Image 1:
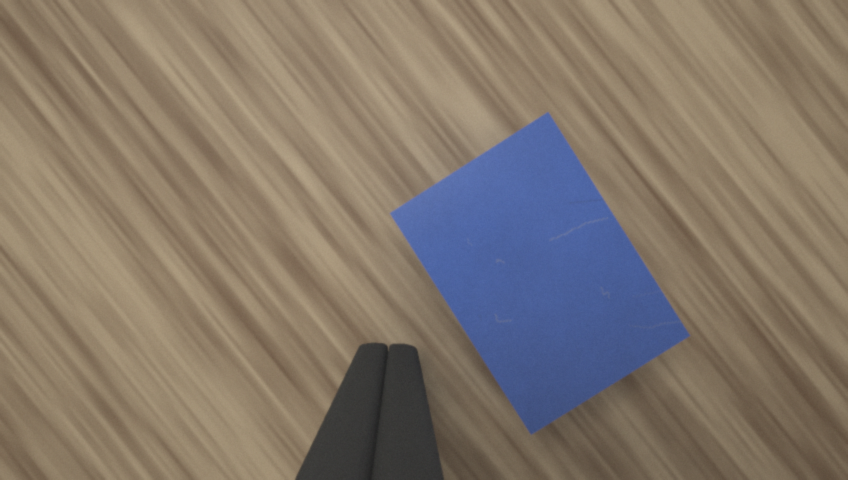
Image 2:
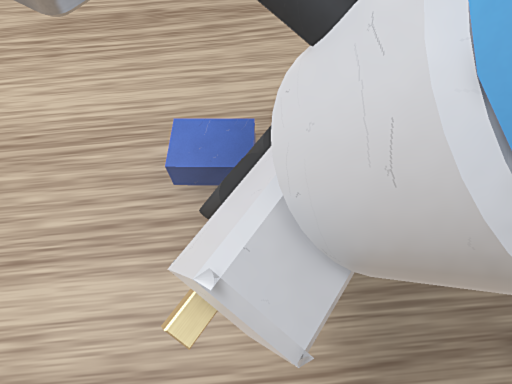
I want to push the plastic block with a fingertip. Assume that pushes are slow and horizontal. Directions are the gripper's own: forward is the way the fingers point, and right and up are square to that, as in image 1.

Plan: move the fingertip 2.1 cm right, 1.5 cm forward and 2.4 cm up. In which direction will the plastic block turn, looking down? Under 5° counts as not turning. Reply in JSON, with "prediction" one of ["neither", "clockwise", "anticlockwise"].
{"prediction": "clockwise"}
